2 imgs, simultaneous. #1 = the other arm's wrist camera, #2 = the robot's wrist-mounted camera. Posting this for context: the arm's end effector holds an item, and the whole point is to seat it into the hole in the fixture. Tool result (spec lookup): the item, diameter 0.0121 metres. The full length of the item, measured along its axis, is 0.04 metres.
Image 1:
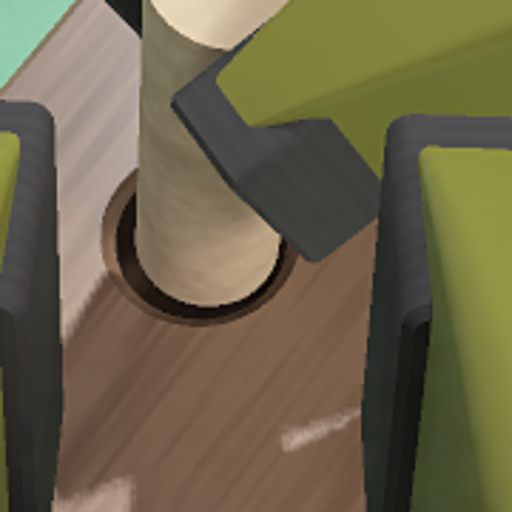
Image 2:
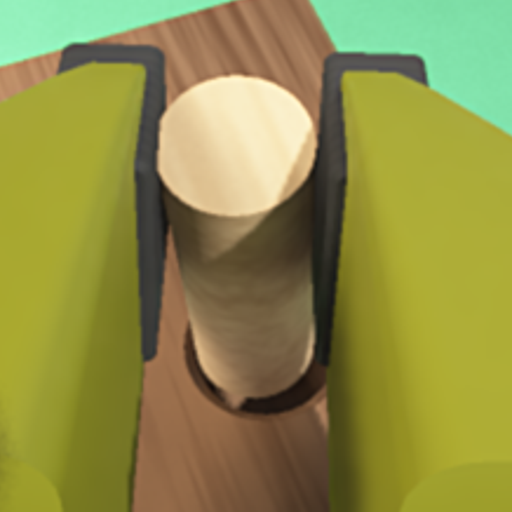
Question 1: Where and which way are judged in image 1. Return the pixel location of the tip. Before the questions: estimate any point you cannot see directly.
(207, 240)

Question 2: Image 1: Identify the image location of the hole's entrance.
(200, 234)

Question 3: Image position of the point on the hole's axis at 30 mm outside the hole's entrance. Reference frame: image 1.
(177, 50)

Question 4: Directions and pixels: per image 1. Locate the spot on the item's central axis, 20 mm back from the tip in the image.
(219, 122)

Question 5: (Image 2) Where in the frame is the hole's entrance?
(265, 345)

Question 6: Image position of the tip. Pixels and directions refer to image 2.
(254, 341)

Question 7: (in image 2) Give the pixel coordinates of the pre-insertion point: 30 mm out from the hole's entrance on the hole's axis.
(270, 185)

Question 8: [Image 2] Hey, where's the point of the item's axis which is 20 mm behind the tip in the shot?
(246, 259)

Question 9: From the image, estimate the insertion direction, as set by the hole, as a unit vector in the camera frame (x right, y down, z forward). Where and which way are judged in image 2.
[-0.03, 0.53, 0.85]

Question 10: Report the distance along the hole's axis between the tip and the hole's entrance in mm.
0.7 mm

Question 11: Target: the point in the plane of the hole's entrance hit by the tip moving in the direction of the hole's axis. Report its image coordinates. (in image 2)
(254, 345)

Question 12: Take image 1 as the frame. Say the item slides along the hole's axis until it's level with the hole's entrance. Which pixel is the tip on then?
(207, 244)

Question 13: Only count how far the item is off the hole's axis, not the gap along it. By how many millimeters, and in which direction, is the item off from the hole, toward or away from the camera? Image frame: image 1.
1.0 mm toward the camera

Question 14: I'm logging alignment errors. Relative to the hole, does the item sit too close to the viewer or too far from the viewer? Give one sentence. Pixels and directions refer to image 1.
It sits too close to the viewer.

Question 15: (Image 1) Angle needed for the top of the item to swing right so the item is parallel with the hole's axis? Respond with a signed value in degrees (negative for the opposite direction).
-6

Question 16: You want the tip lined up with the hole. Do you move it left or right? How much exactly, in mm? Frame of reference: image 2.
1.1 mm right

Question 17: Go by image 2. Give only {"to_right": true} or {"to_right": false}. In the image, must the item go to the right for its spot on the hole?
{"to_right": true}
